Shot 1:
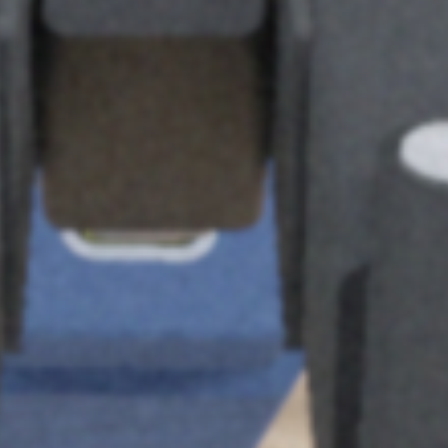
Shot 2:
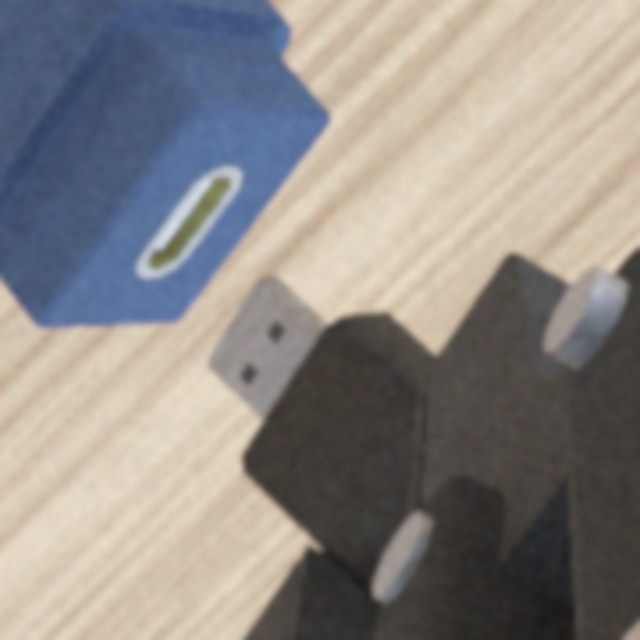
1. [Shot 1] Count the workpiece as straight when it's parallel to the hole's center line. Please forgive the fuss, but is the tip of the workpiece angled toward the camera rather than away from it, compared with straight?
Yes
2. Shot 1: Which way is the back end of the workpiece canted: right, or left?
It's canted left.
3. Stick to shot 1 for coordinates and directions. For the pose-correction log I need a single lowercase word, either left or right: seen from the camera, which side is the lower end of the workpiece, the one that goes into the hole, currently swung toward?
right
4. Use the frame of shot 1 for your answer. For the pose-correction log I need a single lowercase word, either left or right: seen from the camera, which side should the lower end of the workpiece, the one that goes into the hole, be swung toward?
left
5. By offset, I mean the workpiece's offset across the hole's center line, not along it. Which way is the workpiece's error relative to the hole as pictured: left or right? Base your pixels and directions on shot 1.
Right
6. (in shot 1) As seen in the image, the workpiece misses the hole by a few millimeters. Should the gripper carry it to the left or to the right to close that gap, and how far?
To the left, 1 mm
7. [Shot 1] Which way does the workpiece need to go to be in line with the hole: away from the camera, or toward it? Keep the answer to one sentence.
It needs to go away from the camera.
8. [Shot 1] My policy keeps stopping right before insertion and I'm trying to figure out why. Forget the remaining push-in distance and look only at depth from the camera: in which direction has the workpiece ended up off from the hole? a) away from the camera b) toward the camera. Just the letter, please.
b
